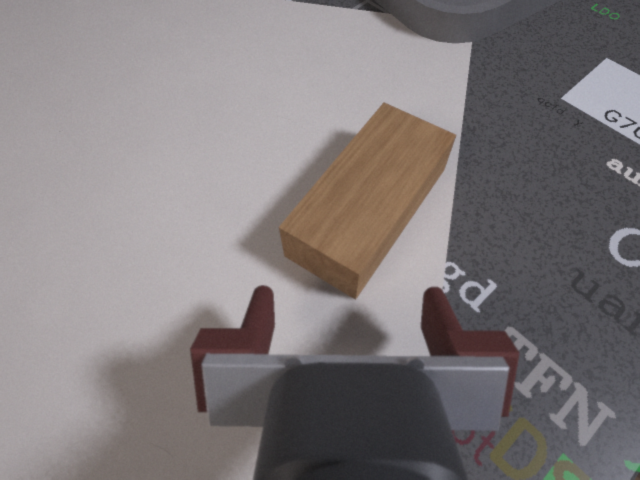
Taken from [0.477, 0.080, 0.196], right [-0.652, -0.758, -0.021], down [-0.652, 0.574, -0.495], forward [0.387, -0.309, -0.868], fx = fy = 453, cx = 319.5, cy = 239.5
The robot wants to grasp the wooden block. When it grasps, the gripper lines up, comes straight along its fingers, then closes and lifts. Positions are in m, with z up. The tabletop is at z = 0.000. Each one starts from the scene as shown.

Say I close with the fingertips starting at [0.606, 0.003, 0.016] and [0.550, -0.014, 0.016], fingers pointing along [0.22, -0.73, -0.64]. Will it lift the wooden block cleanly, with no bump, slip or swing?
No

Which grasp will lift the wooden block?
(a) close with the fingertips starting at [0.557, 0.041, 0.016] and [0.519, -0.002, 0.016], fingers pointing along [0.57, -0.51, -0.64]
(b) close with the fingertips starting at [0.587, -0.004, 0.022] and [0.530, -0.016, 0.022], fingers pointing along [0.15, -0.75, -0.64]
(b)

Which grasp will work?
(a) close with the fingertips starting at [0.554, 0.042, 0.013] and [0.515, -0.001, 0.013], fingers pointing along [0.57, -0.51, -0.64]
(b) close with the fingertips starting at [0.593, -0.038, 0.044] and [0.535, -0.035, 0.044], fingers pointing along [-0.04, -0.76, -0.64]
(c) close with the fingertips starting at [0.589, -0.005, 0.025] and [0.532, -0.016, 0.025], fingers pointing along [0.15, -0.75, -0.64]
(c)

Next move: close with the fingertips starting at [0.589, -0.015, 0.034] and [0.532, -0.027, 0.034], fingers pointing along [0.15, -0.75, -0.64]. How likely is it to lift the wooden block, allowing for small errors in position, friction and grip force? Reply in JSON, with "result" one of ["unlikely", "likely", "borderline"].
{"result": "borderline"}

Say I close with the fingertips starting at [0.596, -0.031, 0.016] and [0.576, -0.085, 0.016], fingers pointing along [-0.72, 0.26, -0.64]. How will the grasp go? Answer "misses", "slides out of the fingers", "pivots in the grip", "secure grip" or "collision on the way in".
slides out of the fingers

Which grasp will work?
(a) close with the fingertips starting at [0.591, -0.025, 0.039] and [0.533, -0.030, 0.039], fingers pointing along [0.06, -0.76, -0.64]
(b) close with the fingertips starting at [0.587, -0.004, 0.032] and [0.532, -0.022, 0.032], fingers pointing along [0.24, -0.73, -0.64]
(b)

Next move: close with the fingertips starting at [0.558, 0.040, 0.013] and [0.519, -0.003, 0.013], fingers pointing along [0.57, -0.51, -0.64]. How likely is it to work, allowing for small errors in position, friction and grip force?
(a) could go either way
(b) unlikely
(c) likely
b
